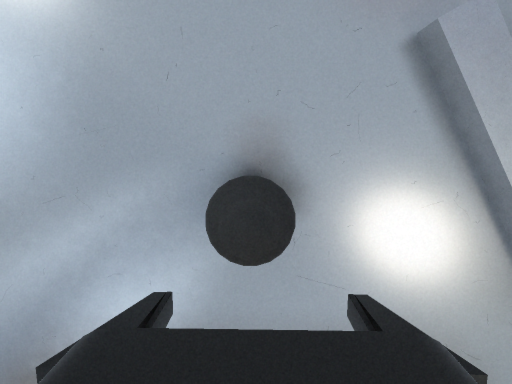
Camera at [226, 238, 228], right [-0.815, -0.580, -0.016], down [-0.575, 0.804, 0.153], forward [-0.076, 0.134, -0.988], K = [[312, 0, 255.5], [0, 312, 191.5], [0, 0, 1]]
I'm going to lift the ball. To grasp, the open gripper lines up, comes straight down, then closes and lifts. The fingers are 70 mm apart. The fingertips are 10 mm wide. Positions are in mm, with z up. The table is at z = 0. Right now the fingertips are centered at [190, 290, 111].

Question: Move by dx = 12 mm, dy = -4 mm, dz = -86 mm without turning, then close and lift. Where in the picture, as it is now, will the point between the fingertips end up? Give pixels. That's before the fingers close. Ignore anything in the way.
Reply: [249, 224]

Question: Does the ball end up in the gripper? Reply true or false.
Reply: true
